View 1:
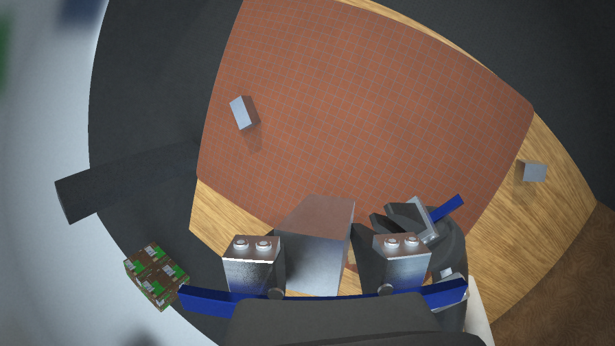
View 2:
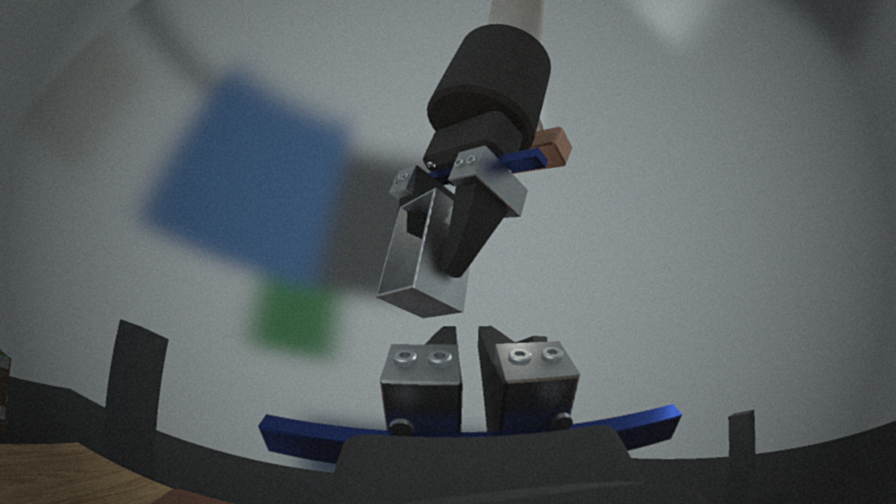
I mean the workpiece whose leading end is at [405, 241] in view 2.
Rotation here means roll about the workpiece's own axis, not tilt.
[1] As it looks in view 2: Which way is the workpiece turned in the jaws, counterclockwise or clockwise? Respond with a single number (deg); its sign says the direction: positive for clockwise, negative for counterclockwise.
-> -16

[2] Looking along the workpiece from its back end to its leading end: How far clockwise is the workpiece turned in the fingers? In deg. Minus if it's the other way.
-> 16

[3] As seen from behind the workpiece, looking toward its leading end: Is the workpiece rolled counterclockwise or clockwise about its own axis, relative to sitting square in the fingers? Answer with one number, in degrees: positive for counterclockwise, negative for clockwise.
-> -16

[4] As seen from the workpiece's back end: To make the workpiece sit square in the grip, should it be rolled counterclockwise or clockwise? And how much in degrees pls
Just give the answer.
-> counterclockwise, 16°
